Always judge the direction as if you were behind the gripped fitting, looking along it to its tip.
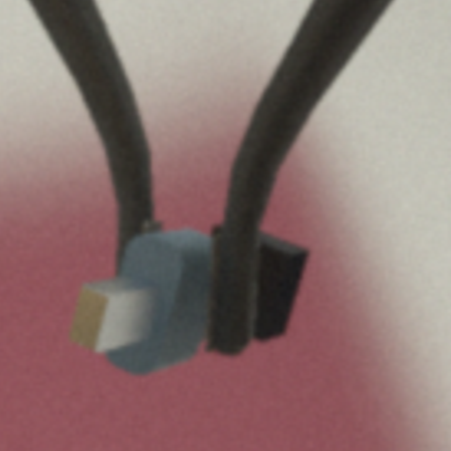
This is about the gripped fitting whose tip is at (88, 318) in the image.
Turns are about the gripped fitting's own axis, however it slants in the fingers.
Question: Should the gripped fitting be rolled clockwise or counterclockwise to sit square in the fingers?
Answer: clockwise
